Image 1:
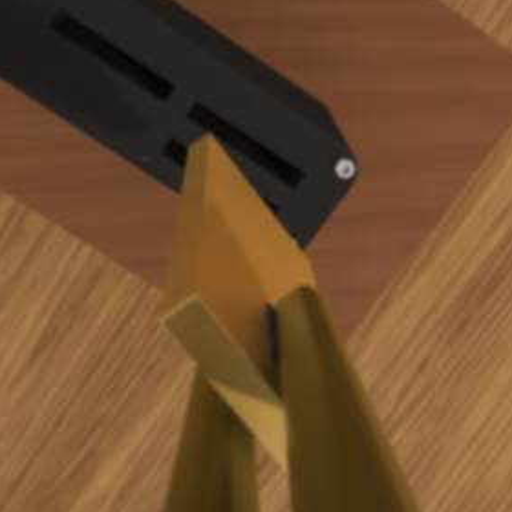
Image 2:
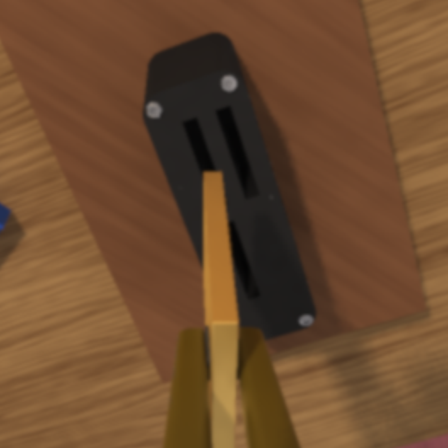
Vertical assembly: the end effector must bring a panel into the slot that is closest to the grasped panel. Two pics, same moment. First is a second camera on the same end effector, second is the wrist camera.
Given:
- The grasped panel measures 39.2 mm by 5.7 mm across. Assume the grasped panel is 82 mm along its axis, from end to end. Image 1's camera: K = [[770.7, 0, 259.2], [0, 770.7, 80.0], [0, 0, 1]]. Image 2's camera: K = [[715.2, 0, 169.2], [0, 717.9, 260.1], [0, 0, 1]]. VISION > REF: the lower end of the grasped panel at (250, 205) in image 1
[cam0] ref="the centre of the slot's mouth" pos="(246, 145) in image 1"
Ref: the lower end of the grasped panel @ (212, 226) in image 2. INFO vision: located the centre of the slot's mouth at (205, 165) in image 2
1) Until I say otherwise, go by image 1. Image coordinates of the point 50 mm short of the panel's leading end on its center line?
(260, 305)
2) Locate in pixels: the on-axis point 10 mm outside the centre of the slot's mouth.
(246, 155)
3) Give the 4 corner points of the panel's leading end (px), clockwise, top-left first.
(189, 146), (209, 132), (309, 262), (289, 275)
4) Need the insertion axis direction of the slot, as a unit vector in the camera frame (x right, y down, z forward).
[-0.04, -0.19, 0.98]
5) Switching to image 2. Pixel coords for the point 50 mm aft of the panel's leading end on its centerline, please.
(218, 312)
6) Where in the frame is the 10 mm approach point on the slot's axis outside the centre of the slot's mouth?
(206, 175)
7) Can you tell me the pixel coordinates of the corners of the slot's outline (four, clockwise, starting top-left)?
(181, 122), (196, 116), (228, 205), (214, 209)
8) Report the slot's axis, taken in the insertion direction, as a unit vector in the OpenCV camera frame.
[0.00, -0.51, 0.86]
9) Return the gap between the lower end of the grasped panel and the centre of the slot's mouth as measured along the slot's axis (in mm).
51.5 mm
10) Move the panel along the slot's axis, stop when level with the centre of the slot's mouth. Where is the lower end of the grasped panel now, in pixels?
(205, 165)
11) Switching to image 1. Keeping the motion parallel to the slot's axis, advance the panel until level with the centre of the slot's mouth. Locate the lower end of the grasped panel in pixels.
(246, 145)
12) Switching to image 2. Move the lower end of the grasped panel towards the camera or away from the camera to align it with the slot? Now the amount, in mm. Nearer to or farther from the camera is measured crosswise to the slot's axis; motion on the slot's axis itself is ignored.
0.0 mm
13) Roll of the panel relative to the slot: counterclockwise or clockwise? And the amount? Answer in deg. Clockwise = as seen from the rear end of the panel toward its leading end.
clockwise, 19 degrees
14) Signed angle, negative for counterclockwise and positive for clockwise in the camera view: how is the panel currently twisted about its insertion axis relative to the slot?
19°
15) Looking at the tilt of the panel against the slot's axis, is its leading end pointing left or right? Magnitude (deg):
right, 1 degree
